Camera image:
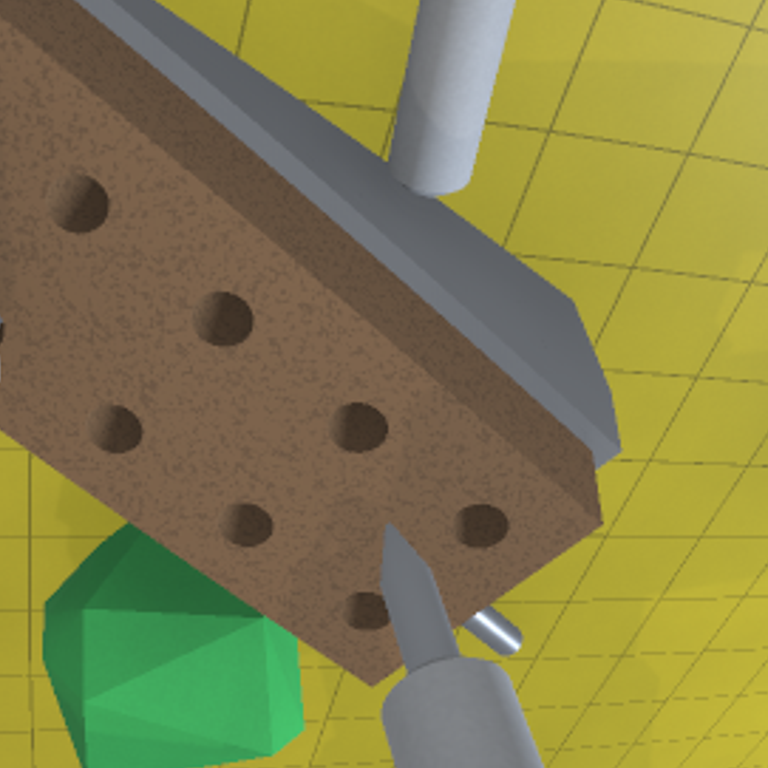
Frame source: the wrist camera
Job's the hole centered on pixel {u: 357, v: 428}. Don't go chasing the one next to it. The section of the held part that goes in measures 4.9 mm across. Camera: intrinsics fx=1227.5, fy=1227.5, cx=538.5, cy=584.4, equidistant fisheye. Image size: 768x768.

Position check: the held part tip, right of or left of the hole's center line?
Right
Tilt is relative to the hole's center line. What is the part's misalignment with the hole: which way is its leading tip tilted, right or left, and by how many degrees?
Left, 15 degrees
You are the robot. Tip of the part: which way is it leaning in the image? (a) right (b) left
b
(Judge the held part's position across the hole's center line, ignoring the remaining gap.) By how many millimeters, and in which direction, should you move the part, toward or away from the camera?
10.1 mm away from the camera
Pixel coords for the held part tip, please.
(388, 526)
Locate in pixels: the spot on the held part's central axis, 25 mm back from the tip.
(455, 727)
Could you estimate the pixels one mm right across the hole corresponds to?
8.3
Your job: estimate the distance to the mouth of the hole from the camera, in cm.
14.9 cm
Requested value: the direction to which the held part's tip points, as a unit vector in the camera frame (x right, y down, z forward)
[-0.30, -0.70, 0.64]
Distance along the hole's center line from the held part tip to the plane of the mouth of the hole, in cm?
3.04 cm
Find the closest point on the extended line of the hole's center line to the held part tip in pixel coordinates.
(339, 599)
